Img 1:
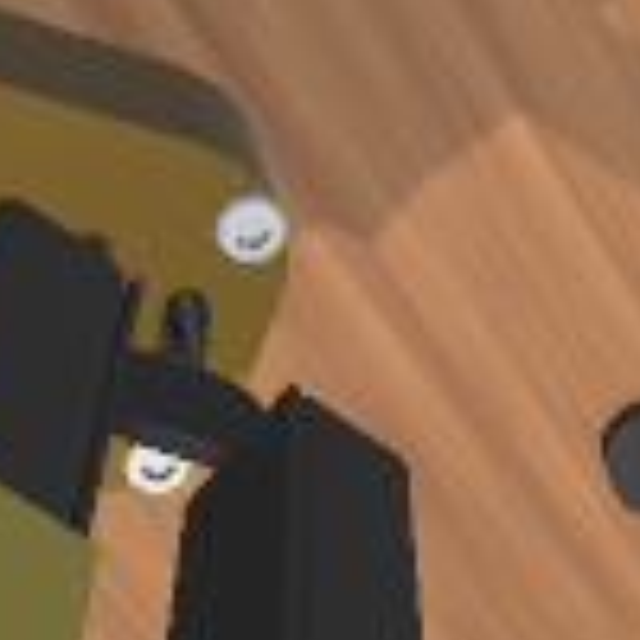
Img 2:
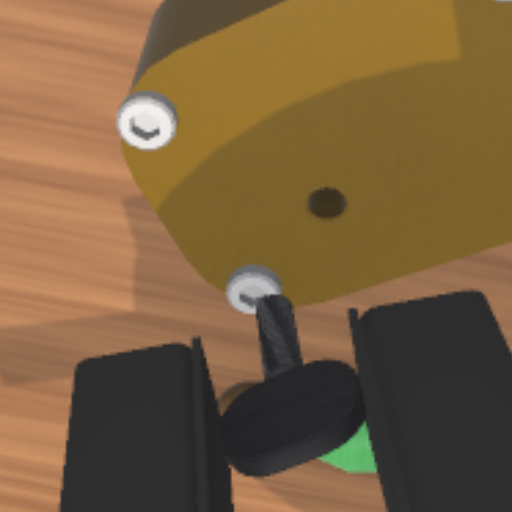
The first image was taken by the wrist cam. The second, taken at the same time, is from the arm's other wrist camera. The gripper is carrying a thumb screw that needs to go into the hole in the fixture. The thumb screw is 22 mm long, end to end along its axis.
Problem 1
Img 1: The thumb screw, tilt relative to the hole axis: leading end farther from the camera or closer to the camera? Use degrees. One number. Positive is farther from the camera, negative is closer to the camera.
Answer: 3
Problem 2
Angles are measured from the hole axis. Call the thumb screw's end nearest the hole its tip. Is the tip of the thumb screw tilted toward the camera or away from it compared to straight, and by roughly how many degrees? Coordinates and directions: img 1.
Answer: Away from the camera, 3°
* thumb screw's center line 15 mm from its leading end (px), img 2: (288, 403)
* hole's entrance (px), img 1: (88, 255)
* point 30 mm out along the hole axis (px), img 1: (105, 436)
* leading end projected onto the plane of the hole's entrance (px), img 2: (278, 244)
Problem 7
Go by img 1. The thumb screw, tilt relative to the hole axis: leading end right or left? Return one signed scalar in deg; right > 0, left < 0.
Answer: 9
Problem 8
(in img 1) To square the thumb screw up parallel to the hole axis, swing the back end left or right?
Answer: right
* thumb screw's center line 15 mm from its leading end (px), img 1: (174, 395)
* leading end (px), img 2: (274, 308)
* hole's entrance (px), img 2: (326, 205)
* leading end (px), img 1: (187, 308)
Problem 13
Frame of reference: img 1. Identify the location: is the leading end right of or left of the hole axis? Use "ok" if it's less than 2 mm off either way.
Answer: right
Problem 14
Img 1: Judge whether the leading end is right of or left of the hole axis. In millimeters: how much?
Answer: 8 mm right
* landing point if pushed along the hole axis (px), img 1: (176, 249)
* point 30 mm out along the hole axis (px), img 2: (325, 404)
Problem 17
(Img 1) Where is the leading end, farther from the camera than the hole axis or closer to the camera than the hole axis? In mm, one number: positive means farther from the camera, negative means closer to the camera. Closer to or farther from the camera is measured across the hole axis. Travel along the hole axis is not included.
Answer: 1
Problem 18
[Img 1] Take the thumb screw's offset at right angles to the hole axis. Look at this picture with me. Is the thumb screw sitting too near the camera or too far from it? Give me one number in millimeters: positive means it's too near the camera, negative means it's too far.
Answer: -1 mm
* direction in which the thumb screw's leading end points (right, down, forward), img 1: [0.00, -0.47, 0.88]
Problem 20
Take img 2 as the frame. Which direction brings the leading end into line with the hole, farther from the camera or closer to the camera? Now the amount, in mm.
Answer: 6 mm closer
